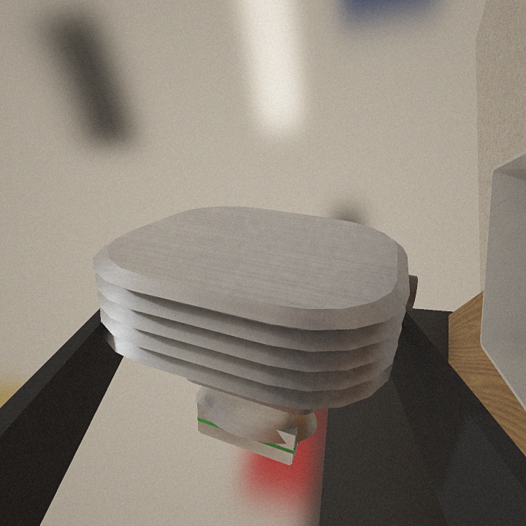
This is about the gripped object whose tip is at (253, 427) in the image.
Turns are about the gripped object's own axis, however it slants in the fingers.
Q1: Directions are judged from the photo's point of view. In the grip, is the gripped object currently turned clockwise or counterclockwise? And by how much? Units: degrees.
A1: 20° clockwise

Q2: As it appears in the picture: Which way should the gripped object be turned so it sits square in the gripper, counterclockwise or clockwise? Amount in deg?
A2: 20° counterclockwise

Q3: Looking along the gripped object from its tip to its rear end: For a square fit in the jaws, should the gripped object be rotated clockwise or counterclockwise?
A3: Clockwise
